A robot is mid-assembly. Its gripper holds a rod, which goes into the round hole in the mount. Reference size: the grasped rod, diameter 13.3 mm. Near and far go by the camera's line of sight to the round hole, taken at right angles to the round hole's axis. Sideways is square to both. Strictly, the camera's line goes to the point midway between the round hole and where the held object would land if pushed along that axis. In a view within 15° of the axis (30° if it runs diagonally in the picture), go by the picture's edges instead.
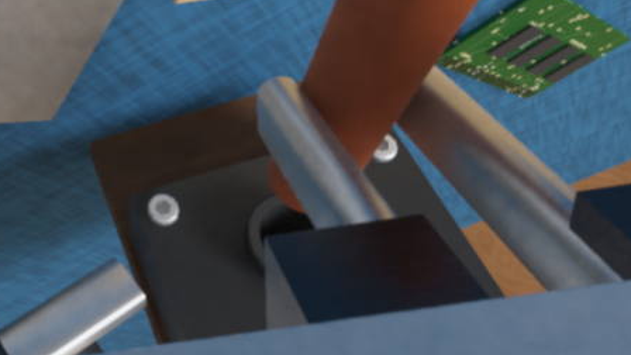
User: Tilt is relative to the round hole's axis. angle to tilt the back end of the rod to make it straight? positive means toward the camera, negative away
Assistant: -2°
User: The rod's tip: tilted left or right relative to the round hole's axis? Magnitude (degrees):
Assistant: 2° left
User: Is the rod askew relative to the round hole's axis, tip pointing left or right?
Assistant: Left
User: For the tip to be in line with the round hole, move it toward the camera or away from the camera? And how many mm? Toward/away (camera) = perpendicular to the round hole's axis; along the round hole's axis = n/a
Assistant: 1 mm toward
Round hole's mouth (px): (295, 236)
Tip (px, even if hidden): (305, 179)
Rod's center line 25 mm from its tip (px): (338, 118)
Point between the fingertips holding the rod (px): (343, 99)
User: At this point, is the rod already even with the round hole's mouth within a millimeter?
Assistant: No
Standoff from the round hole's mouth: 22 mm
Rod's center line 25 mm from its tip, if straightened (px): (334, 113)
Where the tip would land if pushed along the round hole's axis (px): (286, 224)
